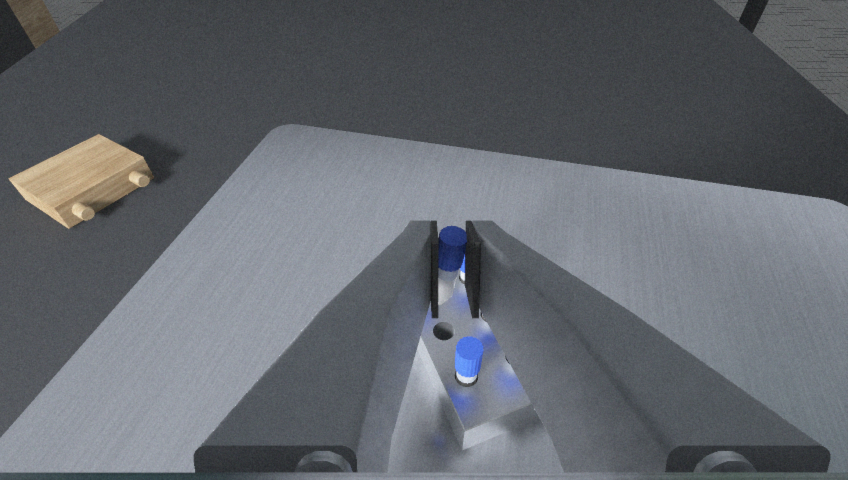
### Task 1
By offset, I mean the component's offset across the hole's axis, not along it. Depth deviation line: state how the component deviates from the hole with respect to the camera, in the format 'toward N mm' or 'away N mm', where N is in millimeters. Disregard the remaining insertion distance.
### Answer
toward 1.1 mm
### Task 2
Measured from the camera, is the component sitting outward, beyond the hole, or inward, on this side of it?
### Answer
Inward
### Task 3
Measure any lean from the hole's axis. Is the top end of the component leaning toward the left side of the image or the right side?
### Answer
Right side
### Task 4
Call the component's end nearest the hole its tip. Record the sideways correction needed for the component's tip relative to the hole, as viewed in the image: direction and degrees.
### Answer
Right, 6°
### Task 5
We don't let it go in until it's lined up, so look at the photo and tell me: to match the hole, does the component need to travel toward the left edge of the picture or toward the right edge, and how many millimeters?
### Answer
Toward the right edge, 1.9 mm
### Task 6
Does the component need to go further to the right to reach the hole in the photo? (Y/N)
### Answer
Y
